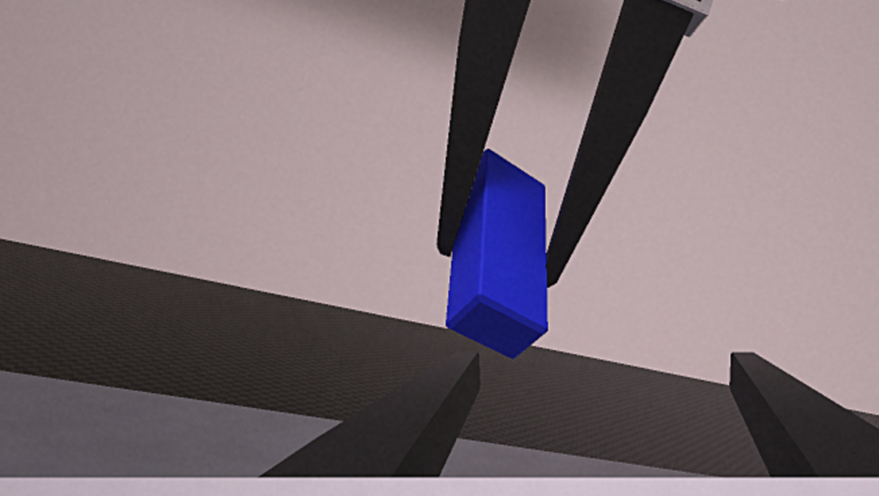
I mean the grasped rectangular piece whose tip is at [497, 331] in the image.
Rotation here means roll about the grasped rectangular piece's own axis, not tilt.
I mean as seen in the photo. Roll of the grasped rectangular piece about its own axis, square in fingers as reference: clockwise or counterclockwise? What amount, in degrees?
Clockwise, 21.9 degrees
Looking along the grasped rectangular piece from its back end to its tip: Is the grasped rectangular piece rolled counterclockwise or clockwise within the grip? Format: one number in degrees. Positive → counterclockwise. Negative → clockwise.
21.9
